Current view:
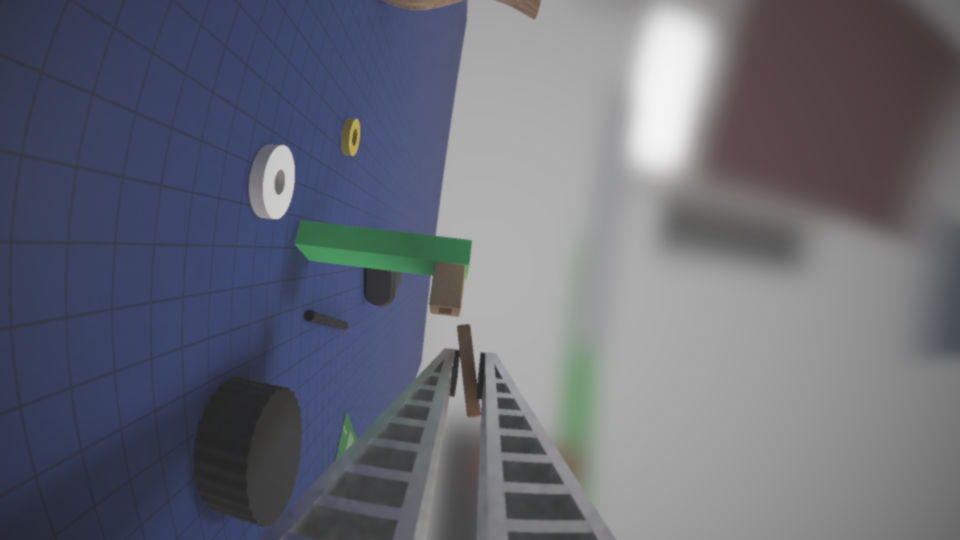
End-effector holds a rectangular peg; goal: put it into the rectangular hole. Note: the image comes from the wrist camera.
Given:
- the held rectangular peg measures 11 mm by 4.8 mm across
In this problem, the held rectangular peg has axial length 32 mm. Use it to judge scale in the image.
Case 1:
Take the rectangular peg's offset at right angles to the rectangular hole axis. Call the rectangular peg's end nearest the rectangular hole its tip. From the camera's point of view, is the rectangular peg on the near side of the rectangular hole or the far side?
The near side.
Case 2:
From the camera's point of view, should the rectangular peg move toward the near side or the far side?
Toward the far side.
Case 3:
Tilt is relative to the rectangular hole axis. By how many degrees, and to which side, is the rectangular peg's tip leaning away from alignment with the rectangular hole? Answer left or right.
12 degrees, left
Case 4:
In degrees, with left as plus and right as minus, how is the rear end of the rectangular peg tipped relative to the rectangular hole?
-12°
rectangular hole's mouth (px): (445, 311)
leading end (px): (463, 326)
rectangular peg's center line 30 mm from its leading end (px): (473, 411)
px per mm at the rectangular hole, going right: 2.6
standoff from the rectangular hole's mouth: 7 mm
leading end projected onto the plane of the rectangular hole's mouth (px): (465, 307)
